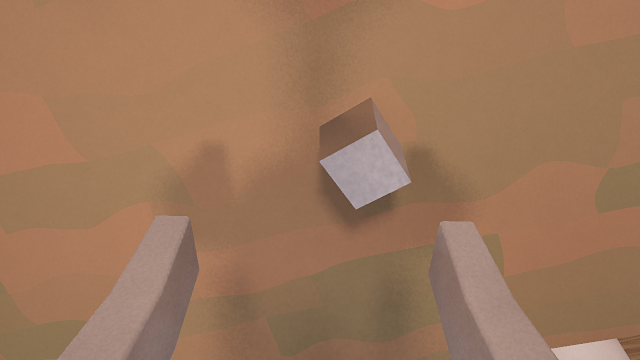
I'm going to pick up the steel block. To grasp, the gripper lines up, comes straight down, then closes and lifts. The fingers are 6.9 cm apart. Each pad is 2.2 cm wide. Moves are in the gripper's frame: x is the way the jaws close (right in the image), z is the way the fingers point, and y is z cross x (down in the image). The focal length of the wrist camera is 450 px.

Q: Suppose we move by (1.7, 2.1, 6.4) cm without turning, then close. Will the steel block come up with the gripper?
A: No

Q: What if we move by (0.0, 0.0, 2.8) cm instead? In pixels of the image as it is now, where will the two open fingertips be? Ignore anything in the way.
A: (214, 188) and (416, 192)

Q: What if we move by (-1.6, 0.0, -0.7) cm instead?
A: (131, 261) and (382, 266)

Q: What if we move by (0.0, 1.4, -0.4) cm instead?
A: (198, 288) and (428, 292)

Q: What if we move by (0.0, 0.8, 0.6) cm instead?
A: (203, 250) and (425, 254)
